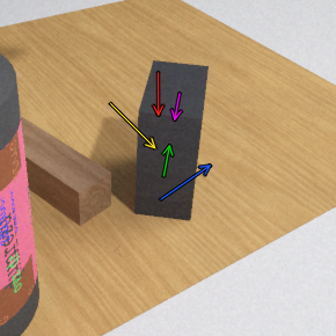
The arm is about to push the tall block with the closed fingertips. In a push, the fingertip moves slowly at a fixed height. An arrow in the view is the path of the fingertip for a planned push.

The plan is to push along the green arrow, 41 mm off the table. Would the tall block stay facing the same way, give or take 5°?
Yes.
